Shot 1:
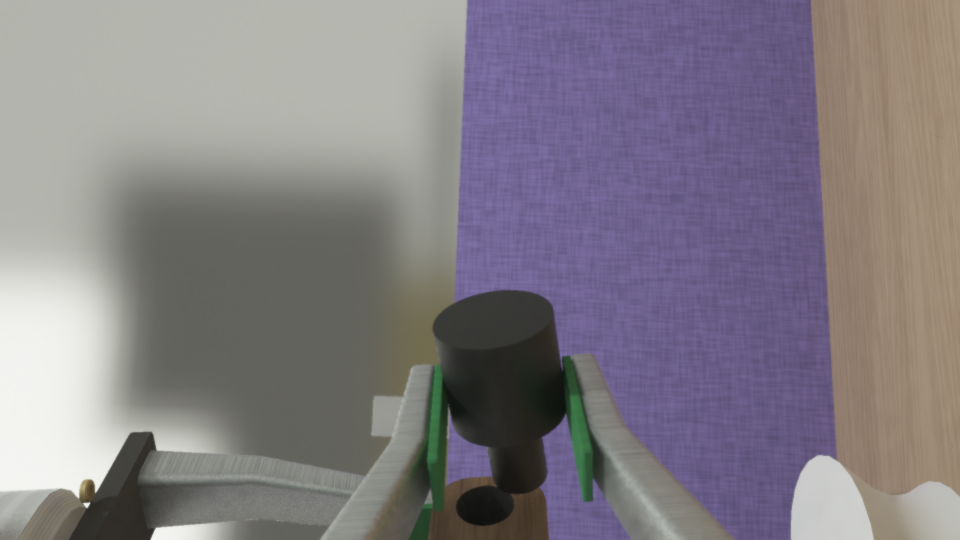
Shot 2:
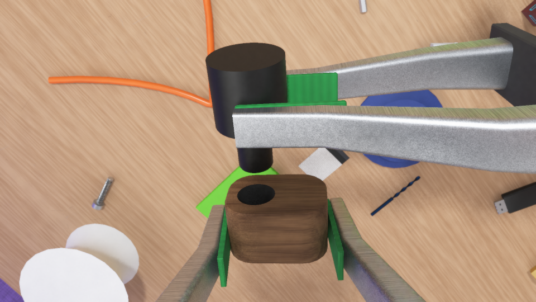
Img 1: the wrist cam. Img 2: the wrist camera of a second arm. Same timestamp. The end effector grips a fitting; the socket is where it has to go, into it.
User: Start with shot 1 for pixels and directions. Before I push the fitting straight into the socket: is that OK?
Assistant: Not yet. Tilt the fitting's back end 5 deg to the right, pivoting on its tip. Shift the fitting 8 mm to the left. Then guide it straight in.
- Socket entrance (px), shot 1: (485, 505)
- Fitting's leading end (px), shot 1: (520, 476)
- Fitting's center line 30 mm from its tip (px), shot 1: (498, 350)
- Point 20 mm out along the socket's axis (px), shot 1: (477, 425)
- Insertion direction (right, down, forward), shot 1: [0.08, 0.91, 0.40]
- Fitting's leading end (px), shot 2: (256, 163)
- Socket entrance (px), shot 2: (256, 194)
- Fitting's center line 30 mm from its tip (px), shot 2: (247, 78)
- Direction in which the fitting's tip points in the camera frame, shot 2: [0.07, 0.84, 0.53]
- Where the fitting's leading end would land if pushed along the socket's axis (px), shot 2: (257, 181)
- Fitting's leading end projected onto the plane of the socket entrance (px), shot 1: (522, 502)
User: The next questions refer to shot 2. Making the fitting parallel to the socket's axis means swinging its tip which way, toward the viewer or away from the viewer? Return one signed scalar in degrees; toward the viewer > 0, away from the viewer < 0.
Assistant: 5
